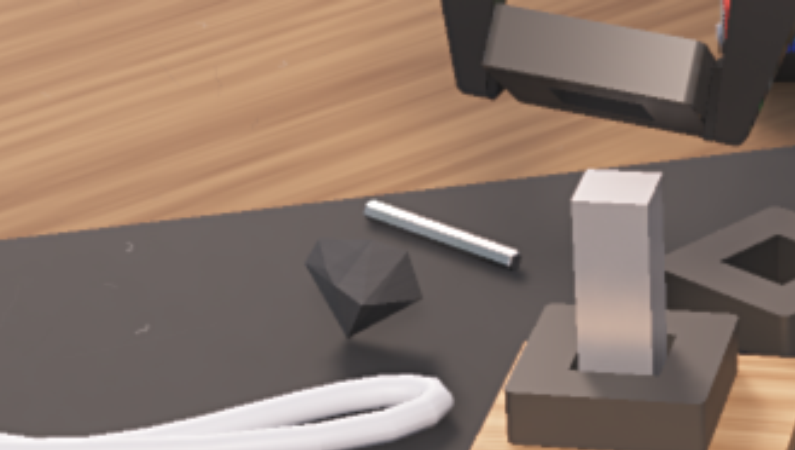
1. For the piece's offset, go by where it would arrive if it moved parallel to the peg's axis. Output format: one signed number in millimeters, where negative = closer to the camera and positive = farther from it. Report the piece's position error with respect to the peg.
-9
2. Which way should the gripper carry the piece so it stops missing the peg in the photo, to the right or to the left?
It should carry it to the right.
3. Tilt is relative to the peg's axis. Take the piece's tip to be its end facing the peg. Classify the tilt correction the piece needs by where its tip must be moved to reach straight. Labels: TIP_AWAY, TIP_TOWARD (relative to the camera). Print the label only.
TIP_AWAY
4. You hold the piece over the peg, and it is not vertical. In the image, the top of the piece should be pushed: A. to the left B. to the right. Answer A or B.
A
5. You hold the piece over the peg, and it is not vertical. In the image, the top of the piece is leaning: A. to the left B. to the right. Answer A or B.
B
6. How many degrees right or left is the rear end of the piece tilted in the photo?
14° right.
